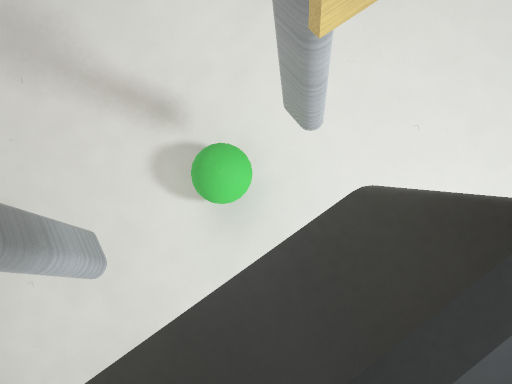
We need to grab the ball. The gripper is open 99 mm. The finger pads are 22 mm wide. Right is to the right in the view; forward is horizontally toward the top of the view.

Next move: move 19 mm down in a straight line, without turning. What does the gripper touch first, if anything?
Nothing
